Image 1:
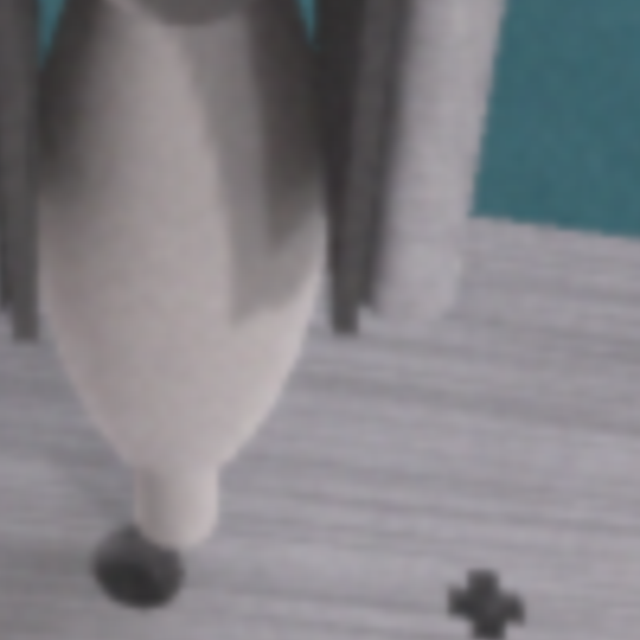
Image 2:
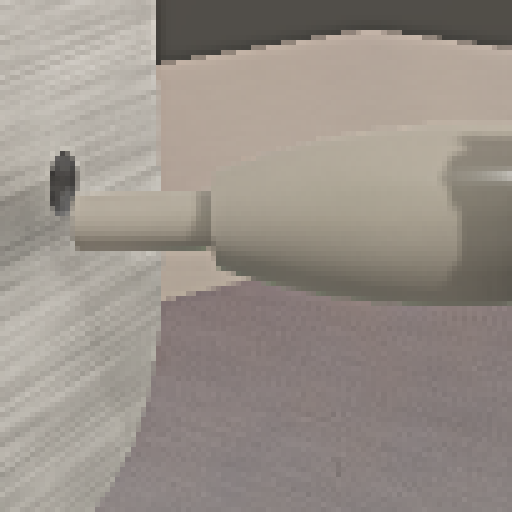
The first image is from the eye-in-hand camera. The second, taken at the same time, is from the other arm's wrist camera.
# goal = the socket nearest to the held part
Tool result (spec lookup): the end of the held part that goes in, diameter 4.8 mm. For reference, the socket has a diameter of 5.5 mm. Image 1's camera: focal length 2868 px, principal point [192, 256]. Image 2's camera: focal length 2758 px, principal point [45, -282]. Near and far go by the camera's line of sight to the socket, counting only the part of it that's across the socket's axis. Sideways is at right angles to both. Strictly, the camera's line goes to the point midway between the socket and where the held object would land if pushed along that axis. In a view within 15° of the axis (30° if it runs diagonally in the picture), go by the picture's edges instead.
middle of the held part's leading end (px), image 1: [176, 513]
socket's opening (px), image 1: [138, 567]
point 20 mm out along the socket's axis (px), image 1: [231, 387]
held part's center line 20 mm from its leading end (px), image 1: [178, 333]
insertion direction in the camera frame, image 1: [-0.26, 0.56, 0.79]
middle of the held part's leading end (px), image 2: [77, 222]
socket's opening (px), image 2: [63, 183]
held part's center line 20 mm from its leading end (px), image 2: [319, 217]
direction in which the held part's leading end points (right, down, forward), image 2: [-0.98, 0.06, 0.20]
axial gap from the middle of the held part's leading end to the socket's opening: 2.1 mm
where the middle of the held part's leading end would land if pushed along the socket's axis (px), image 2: [55, 220]
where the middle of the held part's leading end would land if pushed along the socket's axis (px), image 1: [167, 530]
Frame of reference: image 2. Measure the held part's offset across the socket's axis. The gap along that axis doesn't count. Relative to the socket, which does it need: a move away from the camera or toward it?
away
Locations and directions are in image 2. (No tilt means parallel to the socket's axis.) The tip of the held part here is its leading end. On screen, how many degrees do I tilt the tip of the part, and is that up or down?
5°, up
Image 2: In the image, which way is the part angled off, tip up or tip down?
Tip down
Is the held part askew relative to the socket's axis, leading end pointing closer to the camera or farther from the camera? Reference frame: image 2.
closer
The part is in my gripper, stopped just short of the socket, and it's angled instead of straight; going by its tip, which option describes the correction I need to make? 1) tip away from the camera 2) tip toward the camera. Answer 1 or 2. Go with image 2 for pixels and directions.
1
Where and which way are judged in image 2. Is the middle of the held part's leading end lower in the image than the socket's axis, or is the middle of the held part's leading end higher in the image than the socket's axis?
lower
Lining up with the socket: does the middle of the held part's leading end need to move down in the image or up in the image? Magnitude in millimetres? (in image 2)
3.0 mm up
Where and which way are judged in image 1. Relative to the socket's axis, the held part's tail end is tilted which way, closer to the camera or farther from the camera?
closer
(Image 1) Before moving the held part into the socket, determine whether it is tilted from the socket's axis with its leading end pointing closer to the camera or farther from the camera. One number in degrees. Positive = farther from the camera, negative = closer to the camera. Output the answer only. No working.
+8
